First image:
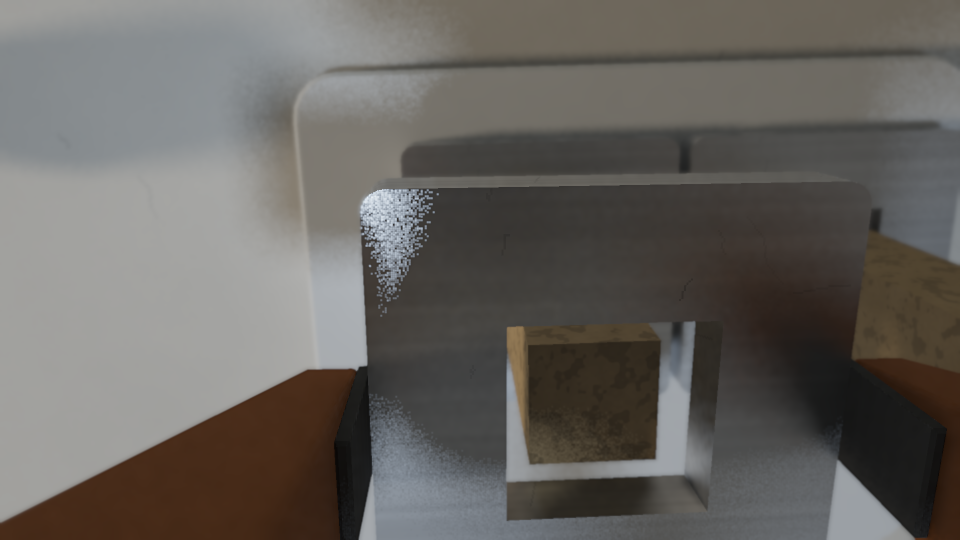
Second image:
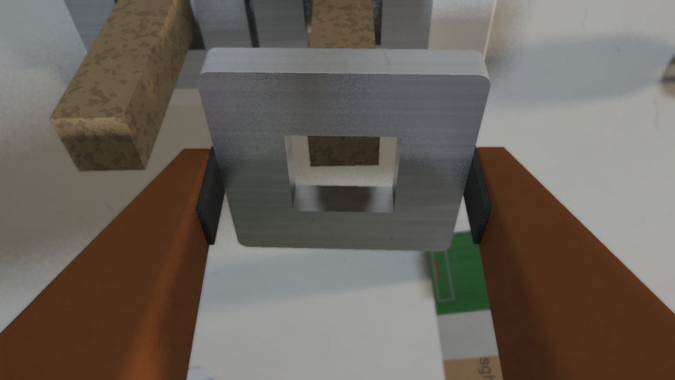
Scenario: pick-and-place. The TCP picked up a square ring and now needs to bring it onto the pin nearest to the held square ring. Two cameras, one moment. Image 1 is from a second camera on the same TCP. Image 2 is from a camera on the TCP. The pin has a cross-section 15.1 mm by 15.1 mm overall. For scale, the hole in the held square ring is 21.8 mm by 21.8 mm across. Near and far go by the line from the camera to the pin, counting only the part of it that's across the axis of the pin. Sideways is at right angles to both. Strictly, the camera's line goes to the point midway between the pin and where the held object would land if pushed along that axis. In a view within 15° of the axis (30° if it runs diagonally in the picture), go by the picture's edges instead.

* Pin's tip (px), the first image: [593, 403]
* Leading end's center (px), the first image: [595, 392]
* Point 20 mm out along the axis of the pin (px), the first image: [634, 502]
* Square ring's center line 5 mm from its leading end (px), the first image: [606, 412]
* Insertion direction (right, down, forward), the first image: [-0.03, -0.27, 0.96]
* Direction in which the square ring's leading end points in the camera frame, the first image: [-0.07, -0.26, 0.96]
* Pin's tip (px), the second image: [343, 140]
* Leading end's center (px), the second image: [343, 150]
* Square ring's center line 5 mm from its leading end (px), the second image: [343, 167]
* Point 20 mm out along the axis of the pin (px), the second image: [344, 214]
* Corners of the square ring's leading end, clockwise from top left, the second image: [203, 46], [486, 49], [445, 225], [244, 221]
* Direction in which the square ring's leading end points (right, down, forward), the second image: [0.04, -0.74, 0.67]
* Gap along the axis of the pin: 0.10 cm
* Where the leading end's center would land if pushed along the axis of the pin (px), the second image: [343, 147]
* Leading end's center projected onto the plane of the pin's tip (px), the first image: [594, 388]
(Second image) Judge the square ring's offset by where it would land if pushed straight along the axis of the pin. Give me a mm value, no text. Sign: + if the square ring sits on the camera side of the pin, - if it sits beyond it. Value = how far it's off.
-1.9
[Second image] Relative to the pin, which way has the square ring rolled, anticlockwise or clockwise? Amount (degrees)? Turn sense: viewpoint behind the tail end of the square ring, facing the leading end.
Clockwise, 1.2°
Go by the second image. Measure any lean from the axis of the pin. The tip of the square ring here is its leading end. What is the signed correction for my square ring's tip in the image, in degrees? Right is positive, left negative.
-1.8°
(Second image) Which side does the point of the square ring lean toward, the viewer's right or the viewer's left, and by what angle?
The viewer's right, 1.8°
